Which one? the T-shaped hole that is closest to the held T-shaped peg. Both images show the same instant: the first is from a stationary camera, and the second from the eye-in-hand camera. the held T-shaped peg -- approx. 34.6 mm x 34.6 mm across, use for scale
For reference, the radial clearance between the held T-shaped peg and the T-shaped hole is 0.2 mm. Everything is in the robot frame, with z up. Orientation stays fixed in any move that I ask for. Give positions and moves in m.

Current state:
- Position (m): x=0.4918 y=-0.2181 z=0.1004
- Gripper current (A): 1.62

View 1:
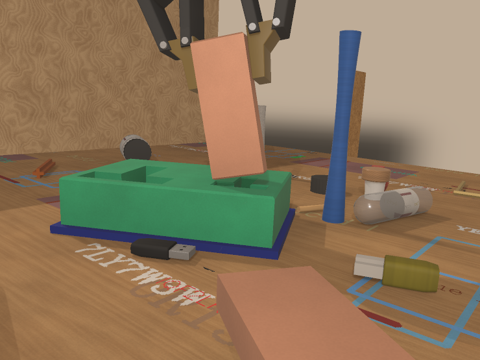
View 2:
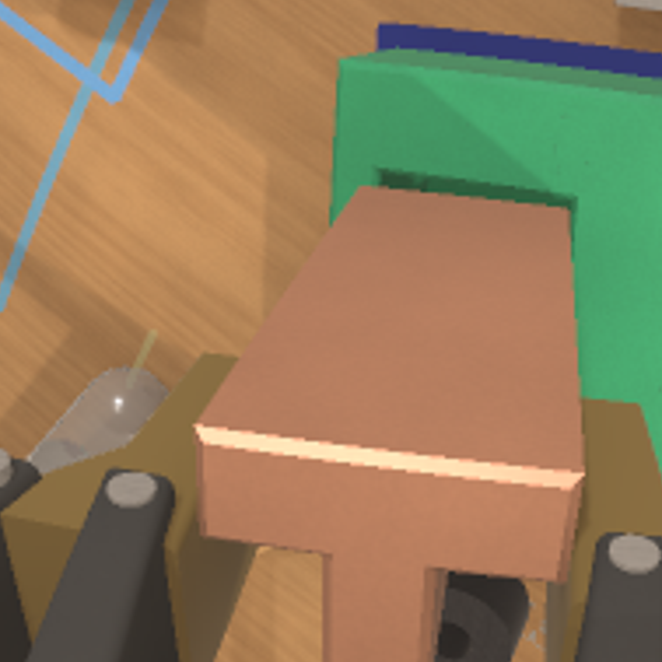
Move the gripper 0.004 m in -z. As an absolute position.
x=0.4918 y=-0.2181 z=0.0964
